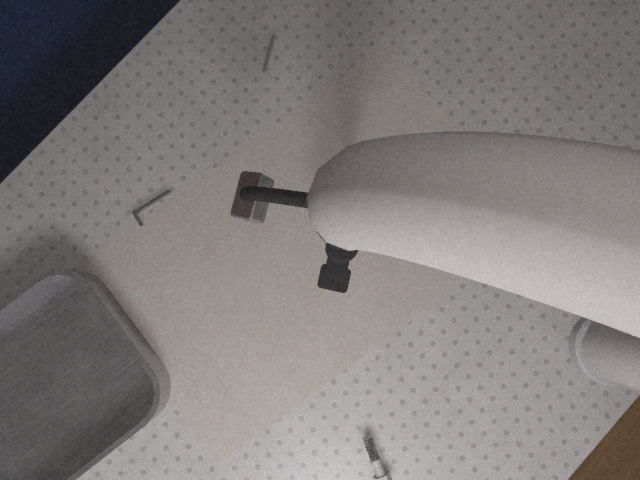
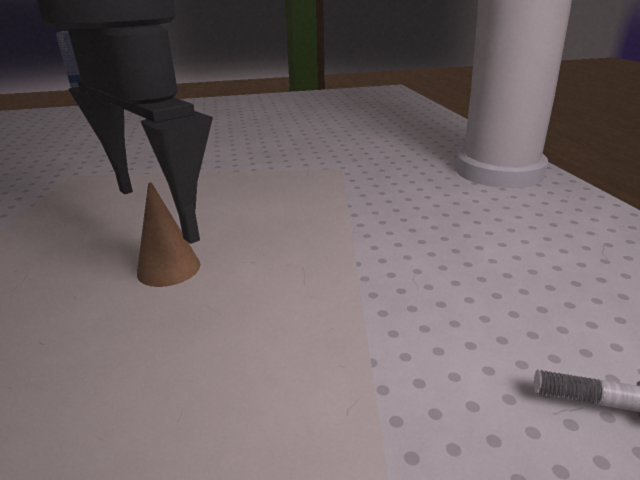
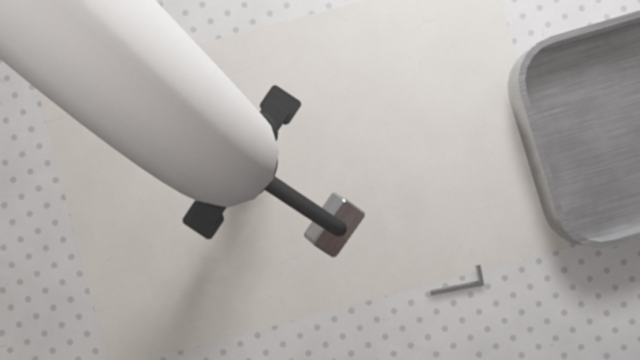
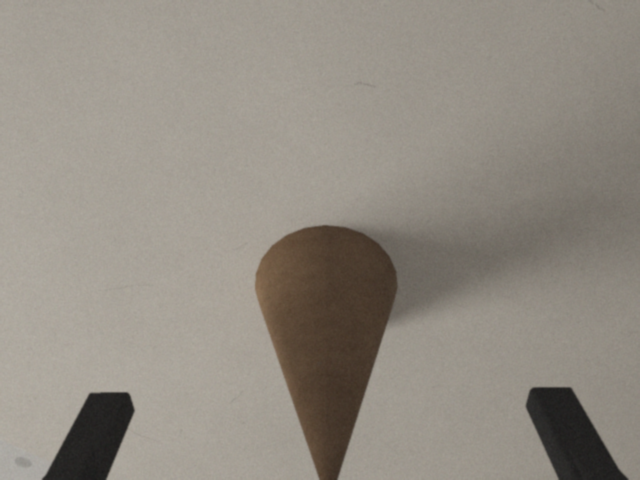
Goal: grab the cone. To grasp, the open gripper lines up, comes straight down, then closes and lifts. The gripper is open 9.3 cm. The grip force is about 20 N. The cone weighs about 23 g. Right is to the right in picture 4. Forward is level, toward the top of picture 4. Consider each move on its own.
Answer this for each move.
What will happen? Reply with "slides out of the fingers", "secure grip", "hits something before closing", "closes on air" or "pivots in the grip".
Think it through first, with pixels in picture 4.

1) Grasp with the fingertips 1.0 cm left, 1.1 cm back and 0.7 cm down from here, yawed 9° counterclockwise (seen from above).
Open fingertips: [120, 429] and [471, 386]
Their height above the table: 3.9 cm
Way in: clear.
The fingers overlap it by 1.2 cm from their tips.
They meet a corner or a slope.
That's too steep for friction to hold.
Answer: slides out of the fingers

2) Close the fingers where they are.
Open fingertips: [133, 401] and [526, 396]
Their height above the table: 4.6 cm
Way in: clear.
The fingers overlap it by 2.2 cm from their tips.
Width at the pads: 1.5 cm
Once gripped, the pads press on it about 20° from head-on.
Weight: about 23 g
Center of mass: [326, 324], 0.1 cm horizontally from the middle of where it's gripped
The pads can hold that.
Answer: secure grip

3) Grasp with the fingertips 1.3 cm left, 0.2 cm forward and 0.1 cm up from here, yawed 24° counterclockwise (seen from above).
Open fingertips: [112, 452] and [468, 330]
Their height above the table: 4.7 cm
Way in: clear.
The fingers overlap it by 0.7 cm from their tips.
They meet a corner or a slope.
That's too steep for friction to hold.
Answer: slides out of the fingers

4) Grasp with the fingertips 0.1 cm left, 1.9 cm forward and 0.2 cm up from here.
Open fingertips: [108, 348] and [544, 342]
Their height above the table: 4.8 cm
Way in: clear.
Between the pads: nothing. They close 1.0 cm to the side of it.
Answer: closes on air
